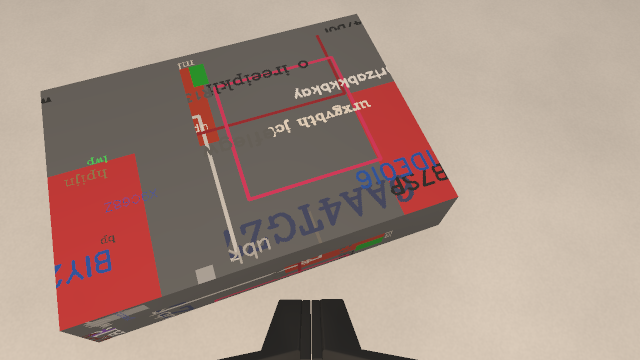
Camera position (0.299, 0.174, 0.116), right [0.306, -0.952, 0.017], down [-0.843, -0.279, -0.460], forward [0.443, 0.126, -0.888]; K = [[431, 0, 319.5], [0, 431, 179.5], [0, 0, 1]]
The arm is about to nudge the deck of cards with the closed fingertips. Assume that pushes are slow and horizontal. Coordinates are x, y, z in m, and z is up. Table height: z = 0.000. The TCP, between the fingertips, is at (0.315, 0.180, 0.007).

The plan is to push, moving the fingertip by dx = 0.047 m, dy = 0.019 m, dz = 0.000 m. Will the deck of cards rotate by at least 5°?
Yes

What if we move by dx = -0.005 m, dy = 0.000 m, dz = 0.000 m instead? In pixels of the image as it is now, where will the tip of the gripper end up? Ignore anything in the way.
(304, 344)

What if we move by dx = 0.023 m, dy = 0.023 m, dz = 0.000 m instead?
(259, 213)

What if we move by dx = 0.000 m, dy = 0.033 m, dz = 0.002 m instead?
(185, 280)

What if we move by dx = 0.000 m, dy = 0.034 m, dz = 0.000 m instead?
(182, 280)

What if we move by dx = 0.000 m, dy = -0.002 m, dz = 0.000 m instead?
(320, 327)
